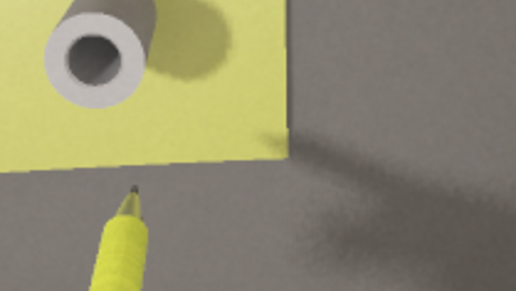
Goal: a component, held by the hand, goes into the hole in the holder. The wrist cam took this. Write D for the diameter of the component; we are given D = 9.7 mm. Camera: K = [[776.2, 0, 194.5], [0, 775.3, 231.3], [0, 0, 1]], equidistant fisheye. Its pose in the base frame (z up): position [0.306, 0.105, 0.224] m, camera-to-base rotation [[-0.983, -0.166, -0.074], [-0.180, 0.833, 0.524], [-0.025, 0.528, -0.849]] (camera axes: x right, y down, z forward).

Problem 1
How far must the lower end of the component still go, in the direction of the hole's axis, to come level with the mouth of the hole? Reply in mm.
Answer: 17.7 mm
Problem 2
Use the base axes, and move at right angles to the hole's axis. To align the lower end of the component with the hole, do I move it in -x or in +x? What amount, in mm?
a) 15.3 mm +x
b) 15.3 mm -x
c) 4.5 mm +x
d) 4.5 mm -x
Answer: a
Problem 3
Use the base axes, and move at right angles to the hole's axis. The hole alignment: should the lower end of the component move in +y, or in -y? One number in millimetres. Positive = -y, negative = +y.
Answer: 22.7
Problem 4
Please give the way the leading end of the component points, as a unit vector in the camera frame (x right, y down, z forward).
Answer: [0.02, -0.53, 0.85]
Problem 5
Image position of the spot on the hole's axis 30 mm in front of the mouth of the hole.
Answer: (73, 109)
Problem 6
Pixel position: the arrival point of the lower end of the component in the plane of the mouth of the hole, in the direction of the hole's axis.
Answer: (141, 153)
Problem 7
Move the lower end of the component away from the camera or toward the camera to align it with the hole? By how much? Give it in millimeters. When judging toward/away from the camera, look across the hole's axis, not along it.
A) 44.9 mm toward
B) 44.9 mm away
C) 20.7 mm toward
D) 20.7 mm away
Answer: C
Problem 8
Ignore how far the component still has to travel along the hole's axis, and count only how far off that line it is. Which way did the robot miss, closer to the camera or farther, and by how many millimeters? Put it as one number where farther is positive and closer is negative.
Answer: +20.7 mm
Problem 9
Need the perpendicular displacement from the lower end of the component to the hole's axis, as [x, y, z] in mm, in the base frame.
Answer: [15.3, -22.7, 0.0]
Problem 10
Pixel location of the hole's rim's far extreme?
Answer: (87, 85)
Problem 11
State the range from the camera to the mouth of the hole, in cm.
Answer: 19.1 cm
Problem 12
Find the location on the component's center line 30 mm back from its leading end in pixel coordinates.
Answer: (121, 256)
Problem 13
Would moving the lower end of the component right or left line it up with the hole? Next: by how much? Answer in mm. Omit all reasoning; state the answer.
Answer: left, 18.0 mm
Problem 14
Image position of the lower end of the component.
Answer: (135, 186)
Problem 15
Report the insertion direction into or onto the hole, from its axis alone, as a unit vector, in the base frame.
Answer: [0.00, 0.00, -1.00]
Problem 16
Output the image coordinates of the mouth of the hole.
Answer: (93, 61)
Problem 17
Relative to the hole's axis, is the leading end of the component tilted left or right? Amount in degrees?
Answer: 0°
